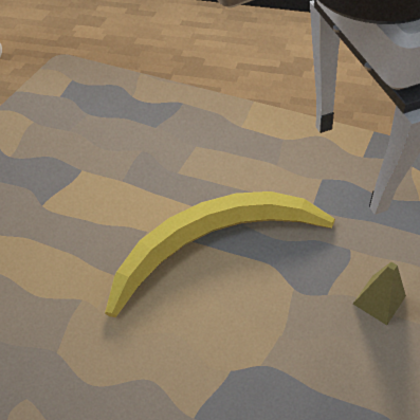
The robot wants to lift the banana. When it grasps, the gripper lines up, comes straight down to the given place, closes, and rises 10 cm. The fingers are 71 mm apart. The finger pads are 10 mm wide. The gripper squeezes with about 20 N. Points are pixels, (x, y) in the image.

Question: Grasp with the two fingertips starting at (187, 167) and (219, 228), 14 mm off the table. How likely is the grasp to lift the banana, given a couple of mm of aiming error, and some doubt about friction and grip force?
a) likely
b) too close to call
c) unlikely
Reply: b
